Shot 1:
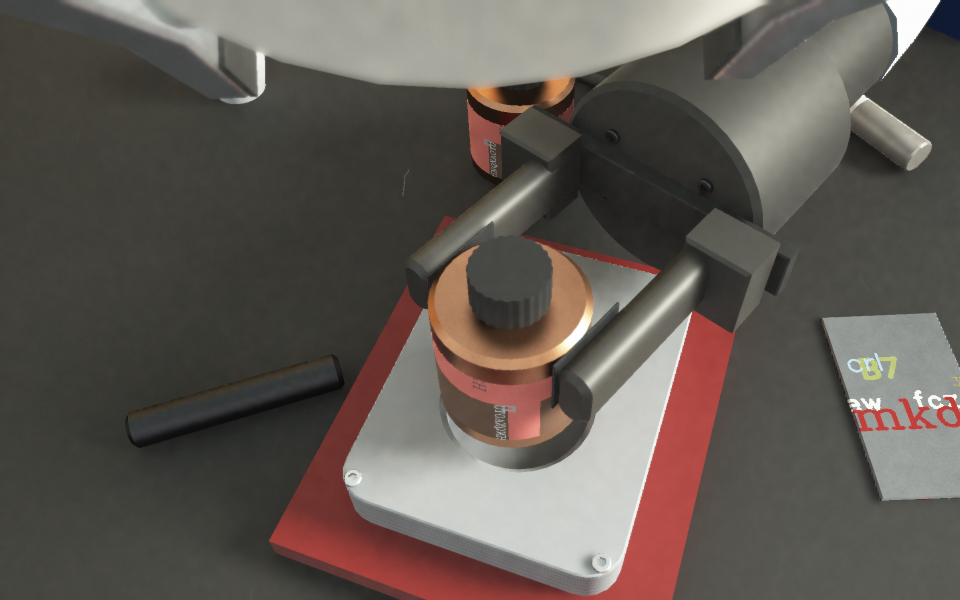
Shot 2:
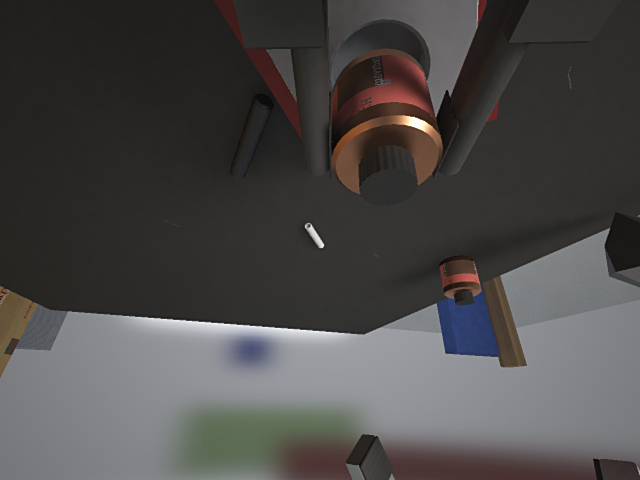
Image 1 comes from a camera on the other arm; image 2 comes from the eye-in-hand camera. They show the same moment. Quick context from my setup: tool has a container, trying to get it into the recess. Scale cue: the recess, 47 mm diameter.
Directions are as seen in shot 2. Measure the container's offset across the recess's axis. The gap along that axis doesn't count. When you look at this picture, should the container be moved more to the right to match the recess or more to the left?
right

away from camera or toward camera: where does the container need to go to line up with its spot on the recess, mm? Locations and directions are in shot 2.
toward camera, 2 mm

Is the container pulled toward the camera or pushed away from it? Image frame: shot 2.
pushed
